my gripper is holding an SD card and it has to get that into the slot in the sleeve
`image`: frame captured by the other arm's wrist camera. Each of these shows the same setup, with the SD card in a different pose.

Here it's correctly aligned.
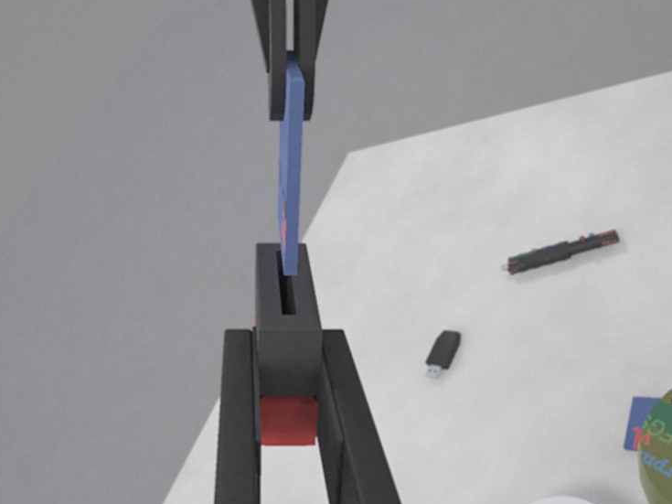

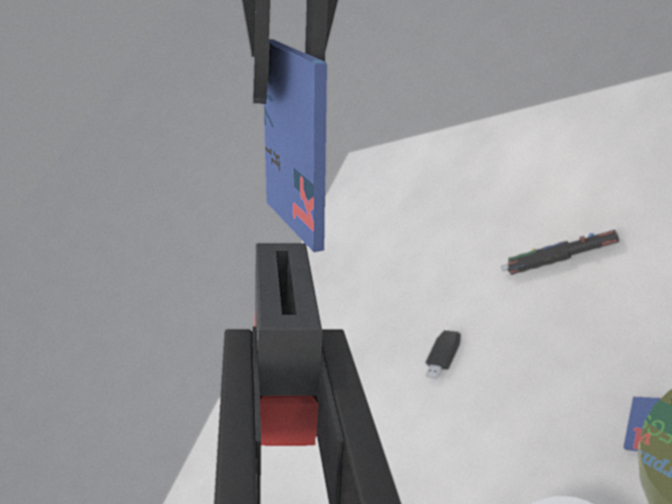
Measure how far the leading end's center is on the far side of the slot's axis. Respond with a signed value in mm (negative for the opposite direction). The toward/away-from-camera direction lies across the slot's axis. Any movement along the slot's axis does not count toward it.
5.5
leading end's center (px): [293, 225]
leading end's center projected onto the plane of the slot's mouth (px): [291, 266]

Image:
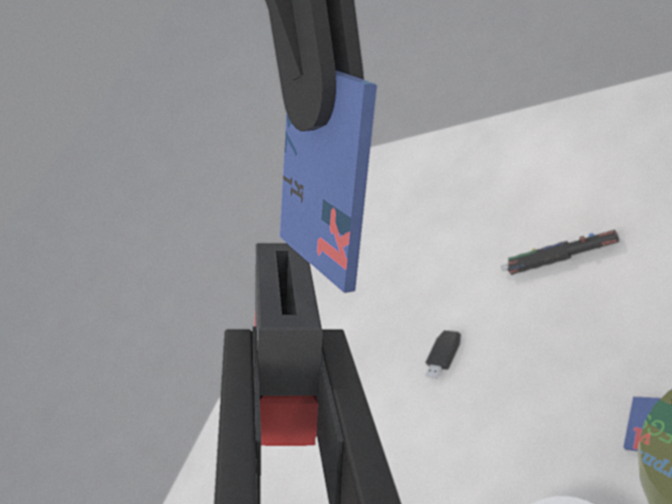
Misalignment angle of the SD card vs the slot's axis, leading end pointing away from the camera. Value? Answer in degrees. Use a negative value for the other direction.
-3
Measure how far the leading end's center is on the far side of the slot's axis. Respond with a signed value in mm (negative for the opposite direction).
-7.5
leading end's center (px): [314, 262]
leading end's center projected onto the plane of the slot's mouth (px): [312, 302]

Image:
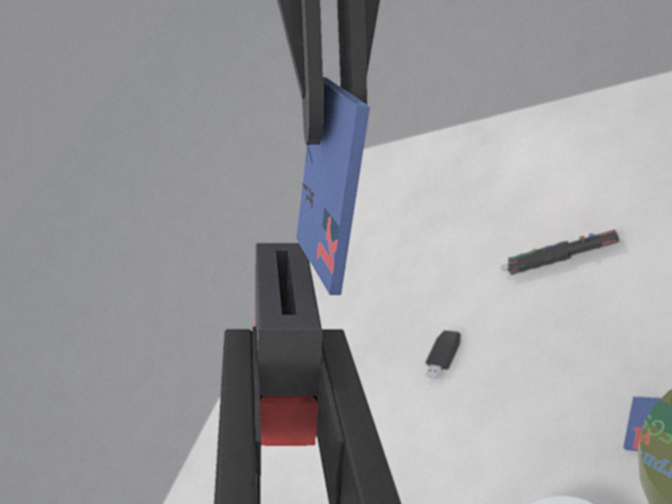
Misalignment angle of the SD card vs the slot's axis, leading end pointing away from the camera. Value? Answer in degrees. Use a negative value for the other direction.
-3
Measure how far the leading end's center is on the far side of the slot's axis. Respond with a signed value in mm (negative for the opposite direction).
0.8
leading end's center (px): [316, 265]
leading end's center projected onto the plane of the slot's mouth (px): [316, 279]

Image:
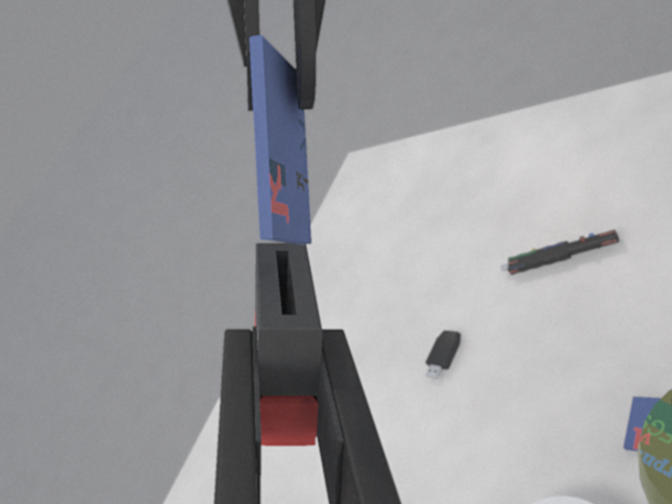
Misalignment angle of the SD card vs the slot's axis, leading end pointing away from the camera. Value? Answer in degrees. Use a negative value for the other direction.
-29
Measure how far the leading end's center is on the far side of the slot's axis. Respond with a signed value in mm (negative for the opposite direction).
-5.9
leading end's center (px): [288, 242]
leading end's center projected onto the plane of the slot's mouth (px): [286, 296]

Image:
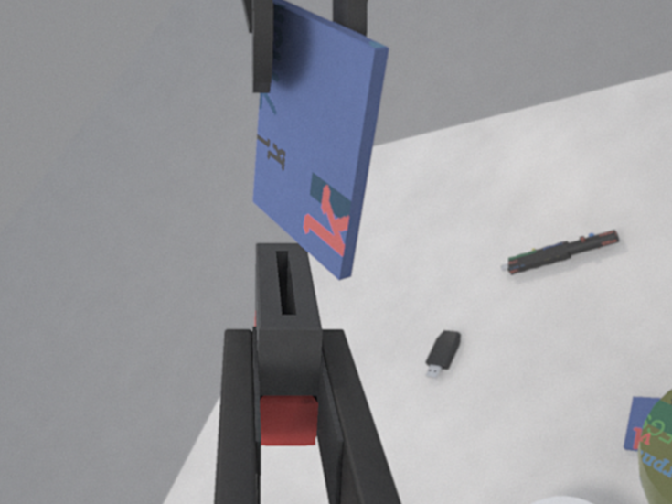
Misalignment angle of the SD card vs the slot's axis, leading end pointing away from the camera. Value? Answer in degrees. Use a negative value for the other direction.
6
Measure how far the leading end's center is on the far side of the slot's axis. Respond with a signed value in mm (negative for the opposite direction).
-18.5
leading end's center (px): [298, 237]
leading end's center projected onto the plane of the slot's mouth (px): [294, 336]

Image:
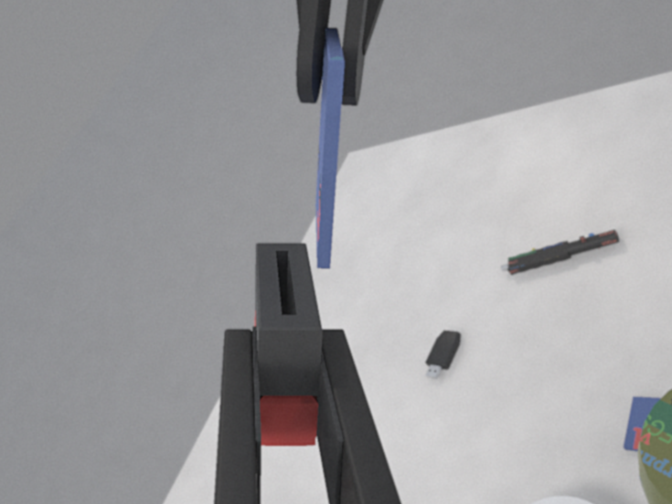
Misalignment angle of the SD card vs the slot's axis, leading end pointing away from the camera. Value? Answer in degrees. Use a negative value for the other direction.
1
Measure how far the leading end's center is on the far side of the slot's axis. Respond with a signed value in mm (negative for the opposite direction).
-5.0
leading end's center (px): [322, 234]
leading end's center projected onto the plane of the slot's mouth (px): [318, 295]

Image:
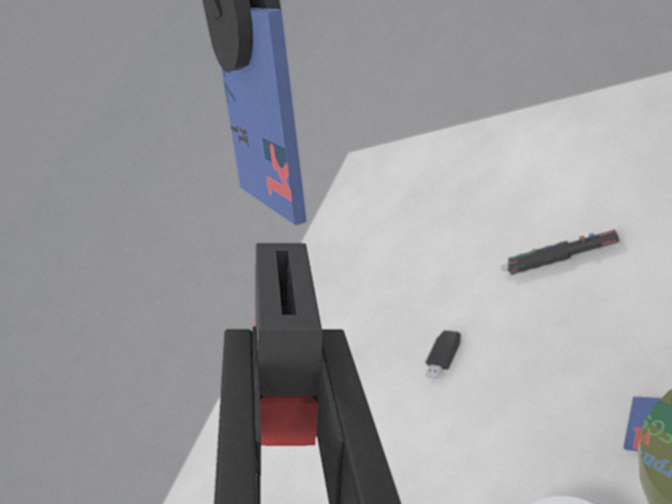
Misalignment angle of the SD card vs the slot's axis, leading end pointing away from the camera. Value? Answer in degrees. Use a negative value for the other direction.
-3
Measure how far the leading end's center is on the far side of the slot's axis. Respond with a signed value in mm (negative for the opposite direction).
-2.8
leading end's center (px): [270, 204]
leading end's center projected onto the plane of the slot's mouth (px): [269, 287]
